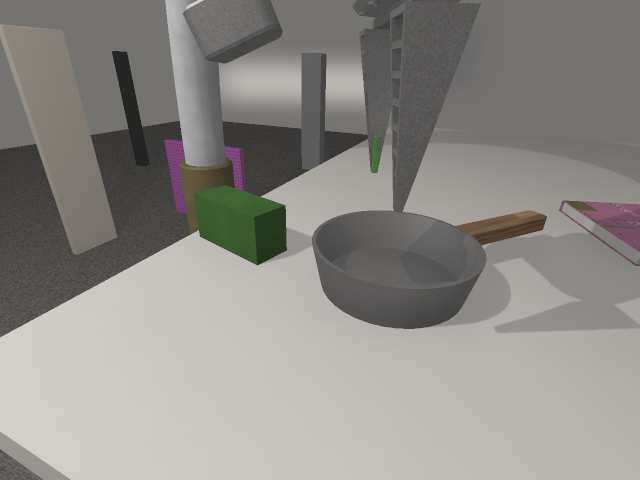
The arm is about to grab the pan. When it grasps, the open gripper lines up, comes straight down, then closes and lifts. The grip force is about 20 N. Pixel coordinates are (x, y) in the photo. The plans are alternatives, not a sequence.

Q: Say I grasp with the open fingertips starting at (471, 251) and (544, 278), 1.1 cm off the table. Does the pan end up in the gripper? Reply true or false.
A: false

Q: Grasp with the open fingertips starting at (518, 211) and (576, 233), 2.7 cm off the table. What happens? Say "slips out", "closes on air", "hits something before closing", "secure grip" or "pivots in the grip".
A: closes on air

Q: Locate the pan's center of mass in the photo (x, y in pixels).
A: (400, 266)
